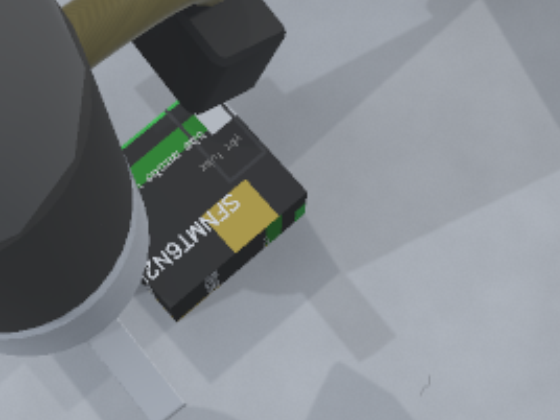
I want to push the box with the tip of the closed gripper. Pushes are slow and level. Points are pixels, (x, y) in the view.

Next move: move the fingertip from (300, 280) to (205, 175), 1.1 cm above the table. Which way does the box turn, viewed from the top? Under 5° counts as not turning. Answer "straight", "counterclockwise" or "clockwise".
counterclockwise
